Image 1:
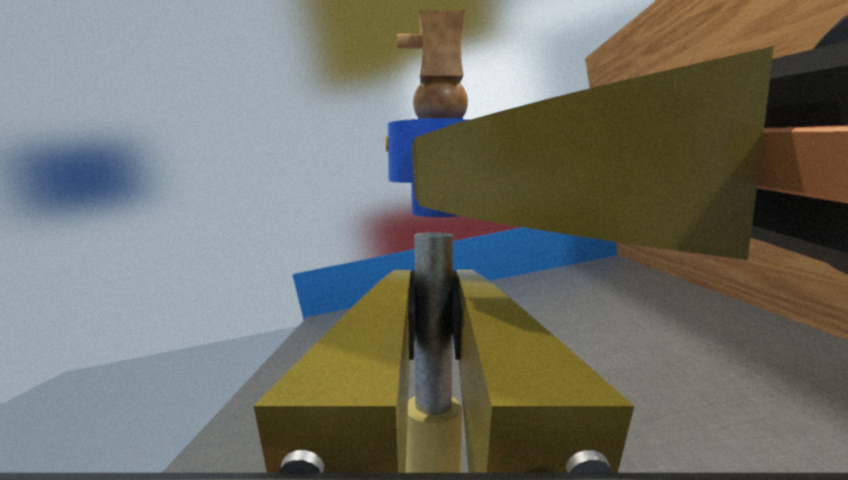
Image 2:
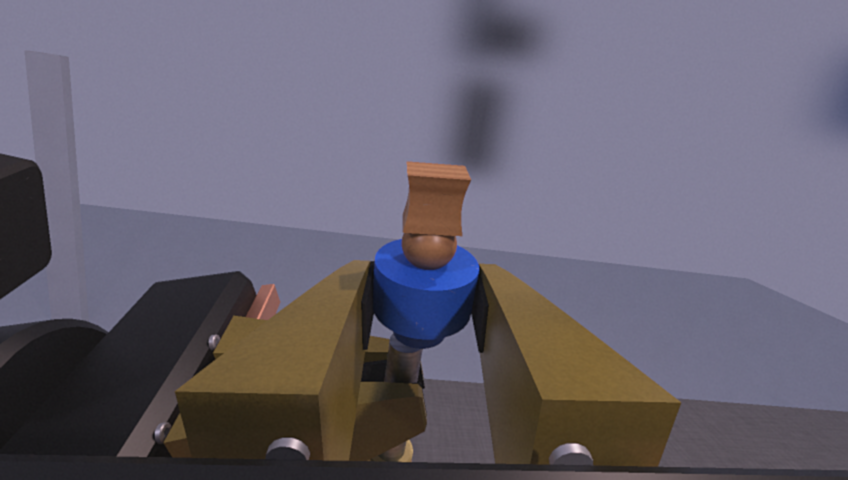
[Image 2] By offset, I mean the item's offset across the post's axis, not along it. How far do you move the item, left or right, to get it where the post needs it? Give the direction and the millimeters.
2.9 mm left

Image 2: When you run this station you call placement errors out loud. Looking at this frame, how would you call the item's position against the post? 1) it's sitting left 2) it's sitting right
2

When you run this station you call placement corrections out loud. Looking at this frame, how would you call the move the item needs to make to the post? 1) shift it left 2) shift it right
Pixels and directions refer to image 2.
1

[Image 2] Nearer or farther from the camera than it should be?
nearer

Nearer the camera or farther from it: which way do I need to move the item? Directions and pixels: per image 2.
Farther from it.

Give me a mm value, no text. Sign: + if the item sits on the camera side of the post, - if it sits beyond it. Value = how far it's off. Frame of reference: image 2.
1.2

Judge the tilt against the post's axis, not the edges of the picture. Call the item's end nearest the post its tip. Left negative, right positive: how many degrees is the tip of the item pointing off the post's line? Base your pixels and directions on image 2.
2°

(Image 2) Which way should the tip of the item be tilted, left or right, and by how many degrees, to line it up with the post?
Left, 2 degrees
